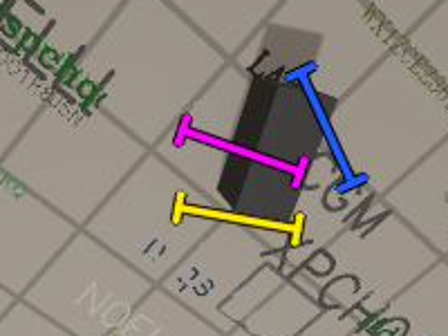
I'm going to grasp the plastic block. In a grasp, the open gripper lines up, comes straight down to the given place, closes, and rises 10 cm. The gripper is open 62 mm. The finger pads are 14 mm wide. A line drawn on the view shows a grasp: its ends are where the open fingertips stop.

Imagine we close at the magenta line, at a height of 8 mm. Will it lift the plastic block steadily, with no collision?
Yes
